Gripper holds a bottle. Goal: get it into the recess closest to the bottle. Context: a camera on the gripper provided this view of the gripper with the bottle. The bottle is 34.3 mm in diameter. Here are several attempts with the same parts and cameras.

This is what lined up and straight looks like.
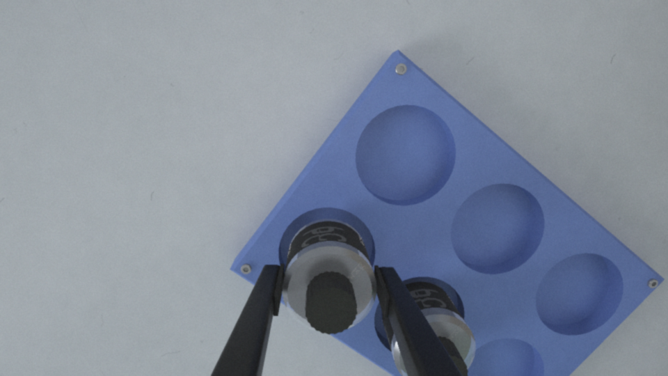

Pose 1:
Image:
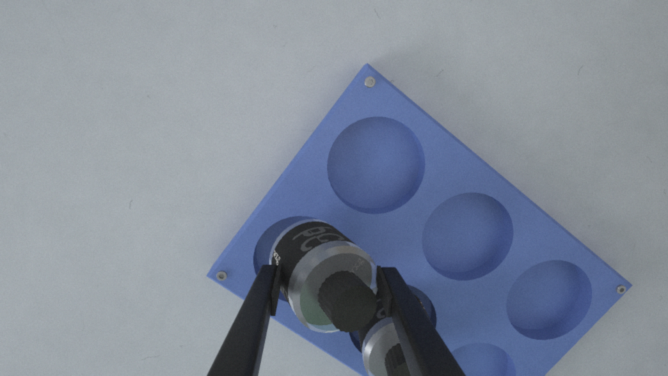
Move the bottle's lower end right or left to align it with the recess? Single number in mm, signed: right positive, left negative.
-2.1
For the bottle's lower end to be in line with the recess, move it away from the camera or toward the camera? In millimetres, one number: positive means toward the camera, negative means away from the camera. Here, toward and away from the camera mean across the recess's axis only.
-5.7
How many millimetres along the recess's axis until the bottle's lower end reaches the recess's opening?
5.9 mm

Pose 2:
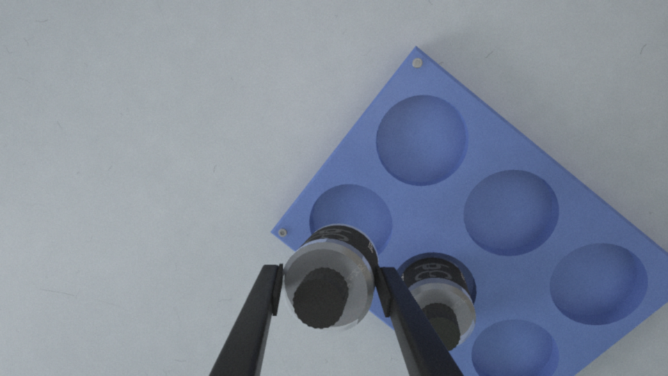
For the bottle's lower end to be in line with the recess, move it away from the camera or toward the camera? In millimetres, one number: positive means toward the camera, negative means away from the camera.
6.4
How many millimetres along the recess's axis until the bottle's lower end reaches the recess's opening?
29.6 mm

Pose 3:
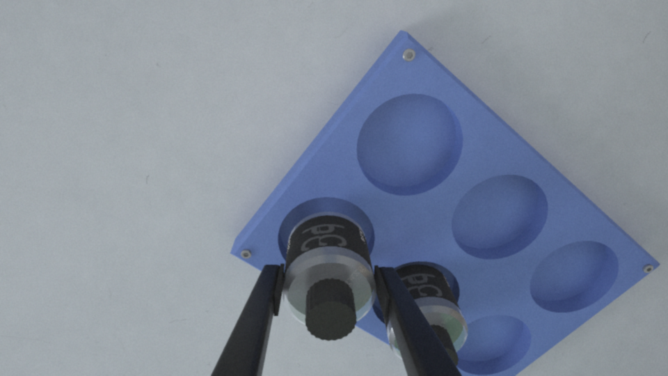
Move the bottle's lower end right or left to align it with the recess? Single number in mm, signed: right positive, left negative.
-0.2
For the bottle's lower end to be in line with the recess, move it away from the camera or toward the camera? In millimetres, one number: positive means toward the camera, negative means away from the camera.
0.5
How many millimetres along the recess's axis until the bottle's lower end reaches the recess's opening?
1.8 mm

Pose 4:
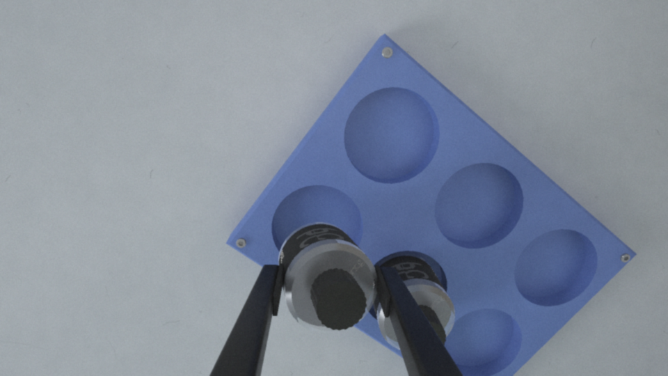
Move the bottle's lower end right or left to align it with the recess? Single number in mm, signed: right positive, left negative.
0.6
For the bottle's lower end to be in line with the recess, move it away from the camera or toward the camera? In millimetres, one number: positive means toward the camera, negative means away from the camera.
8.5
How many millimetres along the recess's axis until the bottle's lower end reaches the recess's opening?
13.9 mm
